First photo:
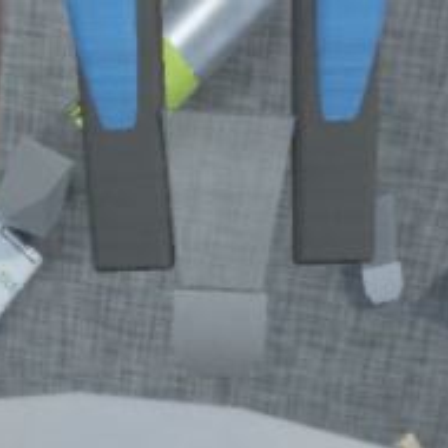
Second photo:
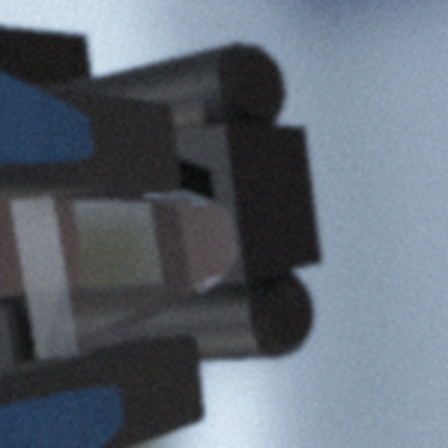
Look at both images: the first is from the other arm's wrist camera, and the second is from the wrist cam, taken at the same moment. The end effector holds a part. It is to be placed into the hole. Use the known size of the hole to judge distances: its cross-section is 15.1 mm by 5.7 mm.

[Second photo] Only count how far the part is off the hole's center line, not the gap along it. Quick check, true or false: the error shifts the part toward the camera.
True
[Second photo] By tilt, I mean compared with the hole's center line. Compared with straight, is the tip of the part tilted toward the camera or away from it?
The tip is tilted 3° toward the camera.
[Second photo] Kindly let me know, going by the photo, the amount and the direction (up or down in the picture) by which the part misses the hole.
Down, 4.0 mm
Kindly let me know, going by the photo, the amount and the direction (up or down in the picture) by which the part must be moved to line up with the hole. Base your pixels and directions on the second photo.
Up, 4.0 mm
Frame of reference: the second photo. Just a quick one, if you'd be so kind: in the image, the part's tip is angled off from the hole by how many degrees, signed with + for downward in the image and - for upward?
-3°
